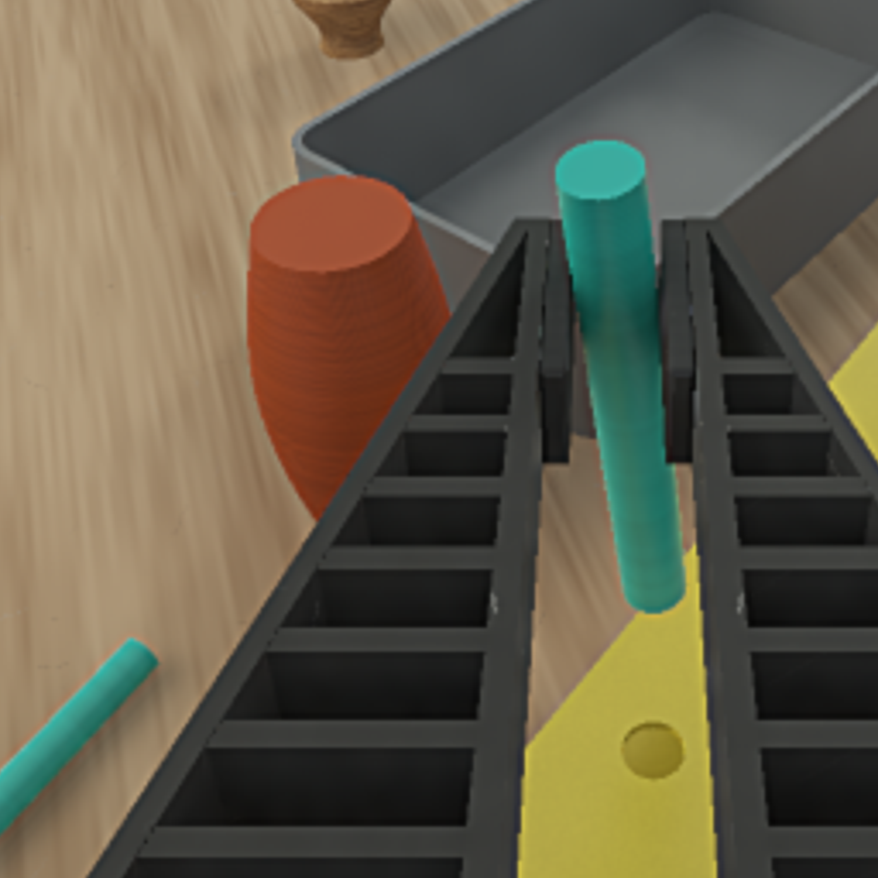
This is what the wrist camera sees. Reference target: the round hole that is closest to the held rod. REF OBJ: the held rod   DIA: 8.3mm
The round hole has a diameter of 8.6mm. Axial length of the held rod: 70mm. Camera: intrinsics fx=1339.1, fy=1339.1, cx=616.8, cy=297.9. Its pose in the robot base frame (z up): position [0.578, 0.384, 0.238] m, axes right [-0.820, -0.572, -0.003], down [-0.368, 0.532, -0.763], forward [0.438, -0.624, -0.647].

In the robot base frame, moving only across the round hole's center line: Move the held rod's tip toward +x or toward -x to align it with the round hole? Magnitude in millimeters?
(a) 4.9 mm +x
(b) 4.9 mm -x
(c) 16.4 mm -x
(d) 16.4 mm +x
b
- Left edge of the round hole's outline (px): (621, 748)
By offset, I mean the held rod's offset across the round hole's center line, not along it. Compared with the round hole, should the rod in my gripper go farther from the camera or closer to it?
It should go closer to the camera.
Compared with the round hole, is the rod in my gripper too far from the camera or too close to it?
It's too far from the camera.
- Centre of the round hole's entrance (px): (653, 750)
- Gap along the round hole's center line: 24.6 mm
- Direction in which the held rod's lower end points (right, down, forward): [0.09, 0.70, 0.71]
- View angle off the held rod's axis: 32°
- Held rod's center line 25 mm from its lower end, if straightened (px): (657, 450)
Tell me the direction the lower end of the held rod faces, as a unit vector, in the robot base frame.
[-0.02, -0.13, -0.99]
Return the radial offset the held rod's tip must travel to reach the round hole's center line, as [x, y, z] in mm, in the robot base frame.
[-4.9, 6.9, 0.0]
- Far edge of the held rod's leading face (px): (655, 558)
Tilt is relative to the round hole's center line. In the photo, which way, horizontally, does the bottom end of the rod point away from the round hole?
Right
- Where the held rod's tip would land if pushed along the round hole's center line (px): (651, 695)
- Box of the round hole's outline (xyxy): [621, 721, 685, 779]
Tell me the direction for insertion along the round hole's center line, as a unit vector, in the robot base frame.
[0.00, 0.00, -1.00]
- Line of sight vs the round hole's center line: 31°
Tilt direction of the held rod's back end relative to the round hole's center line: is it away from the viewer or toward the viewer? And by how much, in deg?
6° toward
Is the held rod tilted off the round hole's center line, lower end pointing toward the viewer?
No
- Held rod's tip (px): (654, 585)
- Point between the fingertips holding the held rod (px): (617, 263)
